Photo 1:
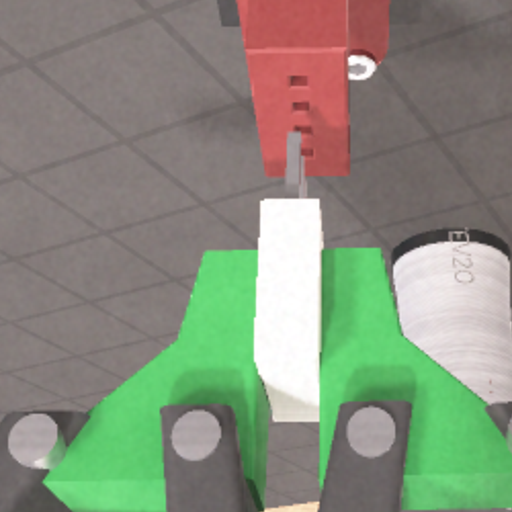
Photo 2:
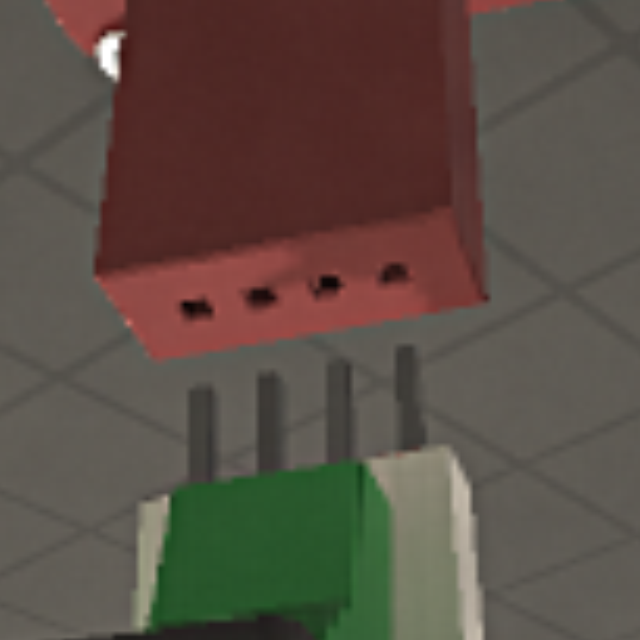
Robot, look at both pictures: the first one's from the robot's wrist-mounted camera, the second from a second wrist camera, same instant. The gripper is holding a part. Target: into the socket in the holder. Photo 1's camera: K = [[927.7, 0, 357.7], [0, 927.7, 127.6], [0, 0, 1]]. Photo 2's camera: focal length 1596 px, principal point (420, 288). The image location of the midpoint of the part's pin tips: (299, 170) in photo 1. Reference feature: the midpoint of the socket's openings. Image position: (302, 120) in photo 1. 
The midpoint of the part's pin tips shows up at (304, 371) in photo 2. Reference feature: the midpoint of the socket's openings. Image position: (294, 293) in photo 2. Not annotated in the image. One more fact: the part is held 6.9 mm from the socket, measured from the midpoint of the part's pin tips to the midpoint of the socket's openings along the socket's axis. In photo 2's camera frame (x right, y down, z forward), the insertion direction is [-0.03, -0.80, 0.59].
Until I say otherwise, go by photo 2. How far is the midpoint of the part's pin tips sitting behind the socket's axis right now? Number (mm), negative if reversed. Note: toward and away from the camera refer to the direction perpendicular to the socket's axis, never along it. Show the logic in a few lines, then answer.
Photo 2: tip at (304, 371), socket at (294, 293)
Photo 1: tip at (299, 170), socket at (302, 120)
Let g be the gap along the axis, d the offset away from photo 2's camera, and s the offset to the right in photo 2
s ≈ 0.8 mm
In photo 2 it looks 5.6 mm out along the axis: 0.81 g + 0.59 d = 5.6
In photo 1 it looks -0.2 mm across the axis (right is positive): -0.97 d - 0.25 s = -0.2
Solving: g = 6.9 mm, d = 0.0 mm
=> 0.0
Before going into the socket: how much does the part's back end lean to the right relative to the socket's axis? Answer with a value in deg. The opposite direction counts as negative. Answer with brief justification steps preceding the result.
Tip at (304, 371)
10 mm back along its center line: (306, 494)
If it were straight, that would be at (302, 495)
The difference has a component of 4.2 px to the right
At about 14.83 px/mm, that's 4.2 / 14.83 = 0.3 mm
Its back end leans asin(0.3 / 10) = 2° that way, so its tip points to the left
=> 2
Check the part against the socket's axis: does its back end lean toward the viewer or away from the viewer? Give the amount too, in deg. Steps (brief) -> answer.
Tip at (304, 371)
10 mm back along its center line: (306, 494)
If it were straight, that would be at (302, 495)
The difference has a component of 0.6 px toward the viewer
At about 7.27 px/mm, that's 0.6 / 7.27 = 0.1 mm
Its back end leans asin(0.1 / 10) = 1° that way, so its tip points away from the viewer
=> 1° toward
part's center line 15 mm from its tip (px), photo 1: (296, 284)
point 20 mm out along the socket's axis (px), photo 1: (298, 264)
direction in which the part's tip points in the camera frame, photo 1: [-0.01, -0.83, 0.56]
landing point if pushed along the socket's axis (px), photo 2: (305, 293)
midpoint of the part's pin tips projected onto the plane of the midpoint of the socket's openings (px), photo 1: (300, 124)
